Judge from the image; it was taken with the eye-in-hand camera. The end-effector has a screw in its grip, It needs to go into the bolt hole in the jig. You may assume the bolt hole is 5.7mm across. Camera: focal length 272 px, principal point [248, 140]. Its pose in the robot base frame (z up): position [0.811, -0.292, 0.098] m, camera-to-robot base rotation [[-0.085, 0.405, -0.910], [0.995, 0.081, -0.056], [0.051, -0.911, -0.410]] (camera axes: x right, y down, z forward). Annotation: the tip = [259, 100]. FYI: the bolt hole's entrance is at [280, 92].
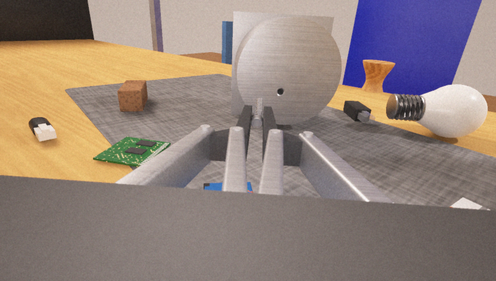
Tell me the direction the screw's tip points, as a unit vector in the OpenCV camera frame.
[0.09, -0.51, 0.85]
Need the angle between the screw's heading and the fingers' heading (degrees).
9 deg
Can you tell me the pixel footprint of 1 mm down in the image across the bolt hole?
1.1
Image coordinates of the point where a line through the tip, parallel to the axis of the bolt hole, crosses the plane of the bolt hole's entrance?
[253, 87]
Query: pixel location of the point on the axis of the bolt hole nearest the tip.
[291, 105]
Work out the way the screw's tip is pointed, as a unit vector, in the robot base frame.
[-0.99, 0.00, 0.12]
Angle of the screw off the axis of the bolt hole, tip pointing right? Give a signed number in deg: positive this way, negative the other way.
10
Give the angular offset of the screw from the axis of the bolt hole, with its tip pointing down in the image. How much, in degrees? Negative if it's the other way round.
-6
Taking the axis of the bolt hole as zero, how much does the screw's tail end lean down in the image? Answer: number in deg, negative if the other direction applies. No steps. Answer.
6
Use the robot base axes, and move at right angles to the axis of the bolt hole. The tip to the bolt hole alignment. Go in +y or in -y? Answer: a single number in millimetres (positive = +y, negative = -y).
24.4
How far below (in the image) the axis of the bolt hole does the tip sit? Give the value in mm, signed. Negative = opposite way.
-4.8
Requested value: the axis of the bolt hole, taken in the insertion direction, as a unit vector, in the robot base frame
[-0.98, -0.17, 0.00]
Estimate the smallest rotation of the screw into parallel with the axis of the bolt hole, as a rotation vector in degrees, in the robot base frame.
[1, -7, 10]
